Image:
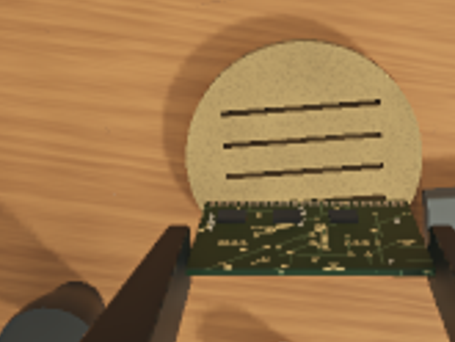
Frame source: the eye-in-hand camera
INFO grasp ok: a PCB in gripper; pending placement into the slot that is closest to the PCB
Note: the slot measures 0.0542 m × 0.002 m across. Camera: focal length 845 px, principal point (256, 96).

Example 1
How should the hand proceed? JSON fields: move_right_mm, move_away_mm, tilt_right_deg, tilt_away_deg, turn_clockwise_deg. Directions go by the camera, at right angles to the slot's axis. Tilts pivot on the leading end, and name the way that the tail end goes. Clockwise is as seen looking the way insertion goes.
{"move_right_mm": 0.1, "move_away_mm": 0.0, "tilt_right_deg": 0, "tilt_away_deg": 1, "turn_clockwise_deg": -4}
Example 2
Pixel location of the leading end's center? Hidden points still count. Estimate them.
(306, 203)
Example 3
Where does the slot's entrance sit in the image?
(302, 140)
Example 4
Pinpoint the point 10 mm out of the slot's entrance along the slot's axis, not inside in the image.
(302, 148)
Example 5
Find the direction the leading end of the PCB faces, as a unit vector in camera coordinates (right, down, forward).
[0.04, -0.21, 0.98]
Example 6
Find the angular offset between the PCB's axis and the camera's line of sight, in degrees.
19.2
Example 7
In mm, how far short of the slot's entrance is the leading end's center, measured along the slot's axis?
Can't tell exactly from this far: probably 37 to 67 mm. A closer look would help.
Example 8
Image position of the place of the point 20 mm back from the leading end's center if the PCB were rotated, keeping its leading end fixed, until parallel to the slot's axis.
(307, 230)
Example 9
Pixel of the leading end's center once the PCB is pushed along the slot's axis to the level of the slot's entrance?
(301, 140)
